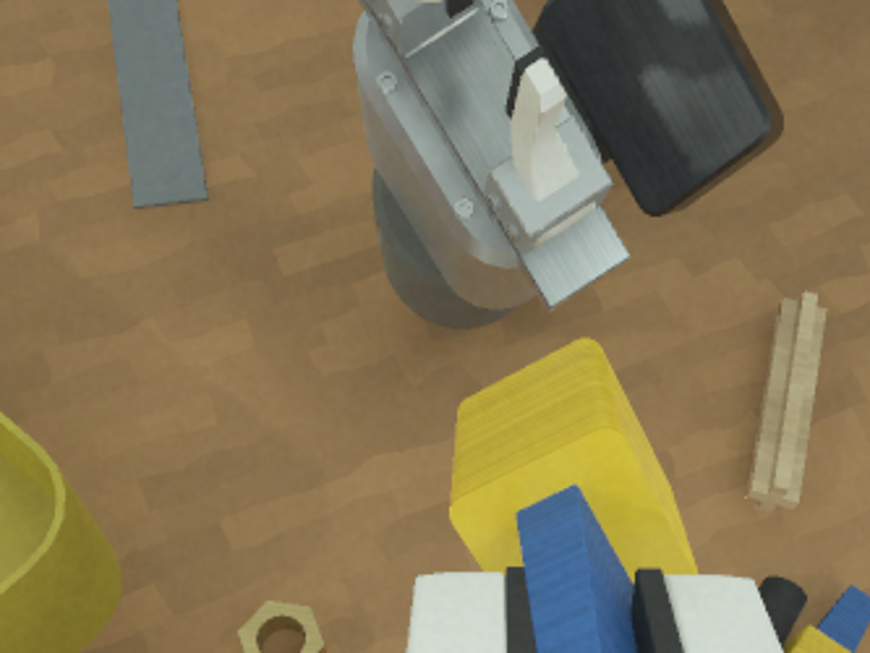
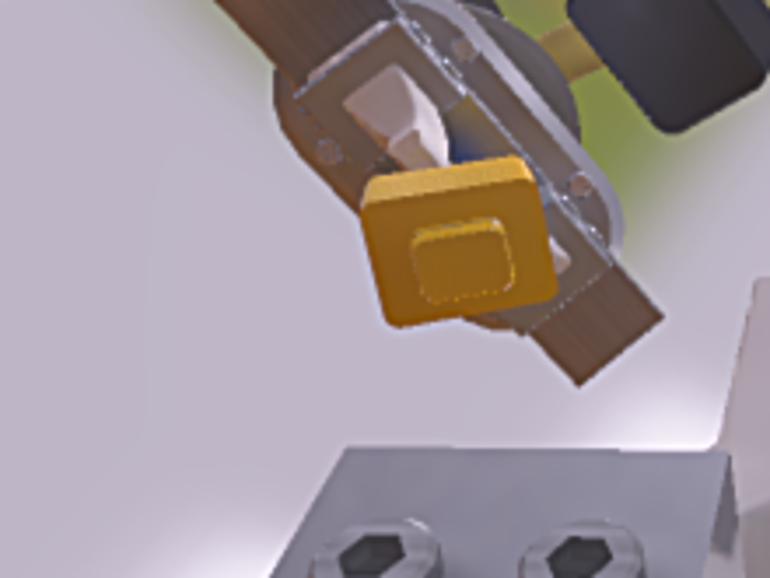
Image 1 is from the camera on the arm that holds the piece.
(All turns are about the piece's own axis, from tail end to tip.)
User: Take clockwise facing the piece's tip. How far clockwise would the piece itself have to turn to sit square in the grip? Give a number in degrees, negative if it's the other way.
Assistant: -30
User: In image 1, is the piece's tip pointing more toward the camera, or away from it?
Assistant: away
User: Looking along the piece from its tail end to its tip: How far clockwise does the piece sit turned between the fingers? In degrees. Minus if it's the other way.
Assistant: -30
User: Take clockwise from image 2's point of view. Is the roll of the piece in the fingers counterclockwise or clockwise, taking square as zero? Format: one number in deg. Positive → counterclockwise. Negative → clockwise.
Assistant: -30
